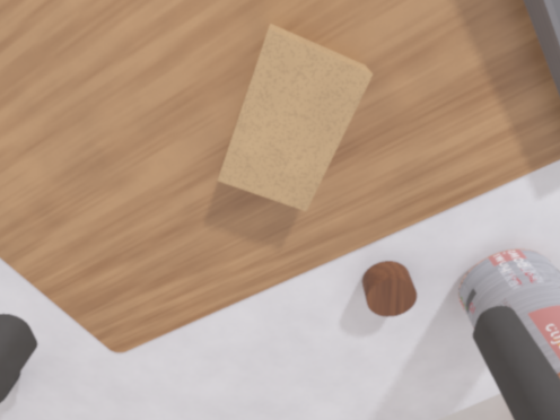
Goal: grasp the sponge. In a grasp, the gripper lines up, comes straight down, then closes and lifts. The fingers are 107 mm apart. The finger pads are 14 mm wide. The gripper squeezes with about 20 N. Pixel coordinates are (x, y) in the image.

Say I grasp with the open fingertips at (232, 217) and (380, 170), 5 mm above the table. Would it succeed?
No
